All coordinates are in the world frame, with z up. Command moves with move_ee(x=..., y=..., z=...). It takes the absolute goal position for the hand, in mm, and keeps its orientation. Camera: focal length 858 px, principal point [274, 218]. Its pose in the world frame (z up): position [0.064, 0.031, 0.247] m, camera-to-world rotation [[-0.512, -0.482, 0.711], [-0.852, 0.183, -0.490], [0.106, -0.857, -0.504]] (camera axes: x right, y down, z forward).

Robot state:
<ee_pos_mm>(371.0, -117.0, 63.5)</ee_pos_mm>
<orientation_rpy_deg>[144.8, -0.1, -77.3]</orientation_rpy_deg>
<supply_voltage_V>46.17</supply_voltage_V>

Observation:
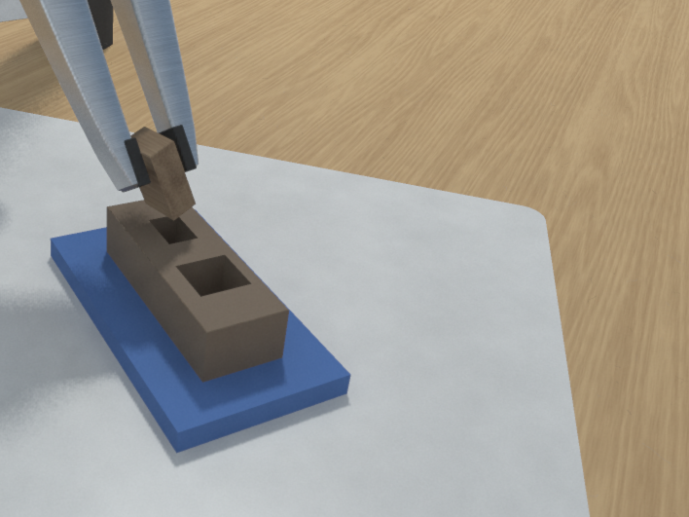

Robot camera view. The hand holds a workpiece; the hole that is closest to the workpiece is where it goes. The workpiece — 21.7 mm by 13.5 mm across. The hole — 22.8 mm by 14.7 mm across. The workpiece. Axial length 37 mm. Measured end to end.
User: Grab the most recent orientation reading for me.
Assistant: [144.8, -0.1, -77.3]
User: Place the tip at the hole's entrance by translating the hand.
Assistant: move_ee(x=366.7, y=-116.7, z=52.7)
